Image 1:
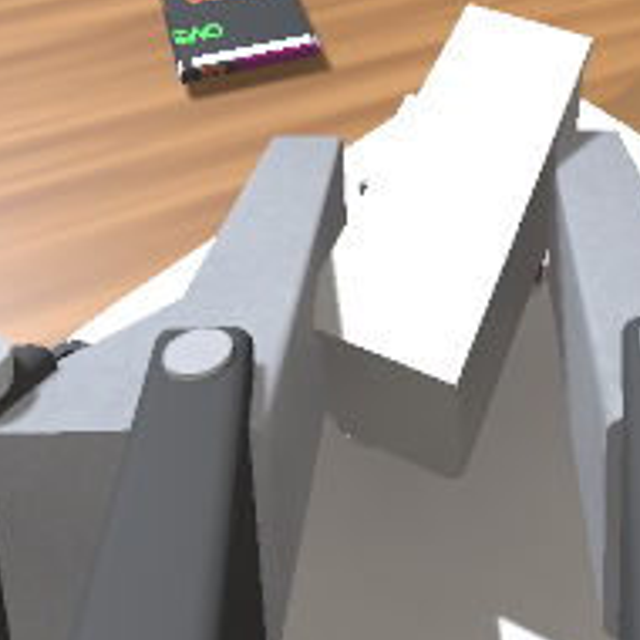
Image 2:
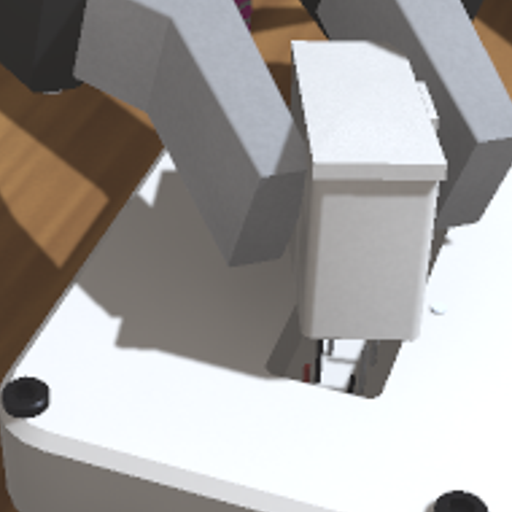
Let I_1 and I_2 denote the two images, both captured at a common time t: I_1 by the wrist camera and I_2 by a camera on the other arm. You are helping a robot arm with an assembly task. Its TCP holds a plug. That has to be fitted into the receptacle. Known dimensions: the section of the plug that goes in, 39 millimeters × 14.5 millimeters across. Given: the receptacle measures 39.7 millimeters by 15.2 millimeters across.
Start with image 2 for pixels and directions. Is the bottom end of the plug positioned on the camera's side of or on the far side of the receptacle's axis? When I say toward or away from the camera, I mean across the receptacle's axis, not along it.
Far side
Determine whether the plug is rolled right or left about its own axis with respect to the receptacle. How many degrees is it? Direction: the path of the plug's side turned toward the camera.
Right, 21 degrees
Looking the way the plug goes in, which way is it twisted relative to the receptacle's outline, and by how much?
Counterclockwise, 21°
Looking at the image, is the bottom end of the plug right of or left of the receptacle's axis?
Left
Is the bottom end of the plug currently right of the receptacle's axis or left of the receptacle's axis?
Left
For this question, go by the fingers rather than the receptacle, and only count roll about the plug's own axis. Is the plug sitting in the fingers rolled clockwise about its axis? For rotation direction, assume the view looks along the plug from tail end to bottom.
Yes
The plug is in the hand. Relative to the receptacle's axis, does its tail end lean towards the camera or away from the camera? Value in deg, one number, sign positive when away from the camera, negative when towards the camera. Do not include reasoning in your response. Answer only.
10
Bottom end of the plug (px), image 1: [466, 284]
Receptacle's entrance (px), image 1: [448, 290]
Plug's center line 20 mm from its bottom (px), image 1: [463, 182]
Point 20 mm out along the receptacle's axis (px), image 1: [461, 170]
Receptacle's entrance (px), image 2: [362, 292]
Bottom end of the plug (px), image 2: [346, 265]
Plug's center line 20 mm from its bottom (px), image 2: [359, 125]
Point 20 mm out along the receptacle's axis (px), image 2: [374, 168]
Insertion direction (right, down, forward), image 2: [0.03, 0.75, 0.66]
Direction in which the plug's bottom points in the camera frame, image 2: [-0.01, 0.85, 0.52]
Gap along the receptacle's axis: 0.37 cm
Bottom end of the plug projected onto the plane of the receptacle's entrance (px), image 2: [344, 287]
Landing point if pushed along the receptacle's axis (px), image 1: [463, 304]
